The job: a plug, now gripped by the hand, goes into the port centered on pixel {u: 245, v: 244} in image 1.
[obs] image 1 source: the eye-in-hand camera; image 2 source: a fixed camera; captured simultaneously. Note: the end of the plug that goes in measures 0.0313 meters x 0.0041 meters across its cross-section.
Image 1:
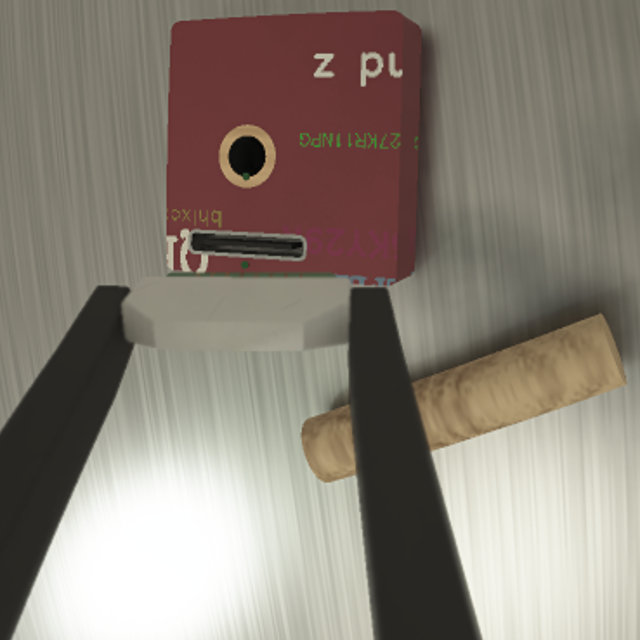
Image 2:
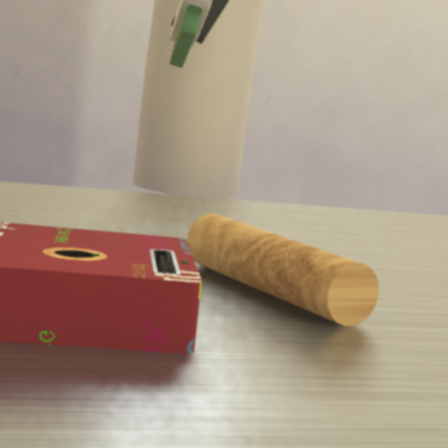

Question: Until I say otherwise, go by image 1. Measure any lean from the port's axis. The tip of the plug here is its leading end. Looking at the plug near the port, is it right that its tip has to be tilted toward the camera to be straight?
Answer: Yes

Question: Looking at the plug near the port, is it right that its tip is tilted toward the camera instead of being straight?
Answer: No

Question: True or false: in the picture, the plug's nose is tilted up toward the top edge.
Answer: True

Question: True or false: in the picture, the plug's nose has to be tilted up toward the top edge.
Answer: False

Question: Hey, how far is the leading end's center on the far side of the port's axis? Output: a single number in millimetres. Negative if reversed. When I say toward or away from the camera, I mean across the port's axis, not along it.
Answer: -26.6

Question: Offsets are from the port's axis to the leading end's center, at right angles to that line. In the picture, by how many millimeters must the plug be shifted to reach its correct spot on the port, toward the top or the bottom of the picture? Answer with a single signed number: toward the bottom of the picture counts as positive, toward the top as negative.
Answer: -8.2 mm
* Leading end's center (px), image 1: [250, 282]
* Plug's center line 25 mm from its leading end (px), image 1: [228, 333]
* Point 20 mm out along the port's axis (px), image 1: [207, 252]
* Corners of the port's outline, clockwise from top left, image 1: [191, 232], [303, 238], [303, 257], [191, 250]
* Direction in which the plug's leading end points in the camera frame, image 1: [0.00, -0.28, 0.96]
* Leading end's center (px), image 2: [181, 50]
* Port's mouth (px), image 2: [164, 261]
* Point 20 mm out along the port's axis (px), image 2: [172, 185]
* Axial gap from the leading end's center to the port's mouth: 54.3 mm
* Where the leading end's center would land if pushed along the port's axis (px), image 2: [162, 243]
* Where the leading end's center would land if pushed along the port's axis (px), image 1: [348, 254]
